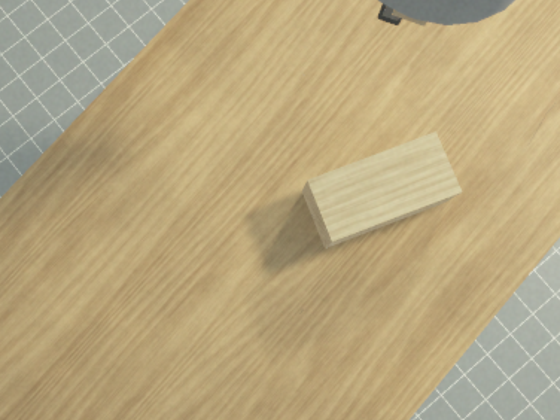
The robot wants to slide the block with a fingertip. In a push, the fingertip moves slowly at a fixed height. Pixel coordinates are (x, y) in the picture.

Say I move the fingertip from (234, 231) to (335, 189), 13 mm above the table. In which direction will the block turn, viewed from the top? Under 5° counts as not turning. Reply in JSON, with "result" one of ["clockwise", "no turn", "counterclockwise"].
{"result": "clockwise"}
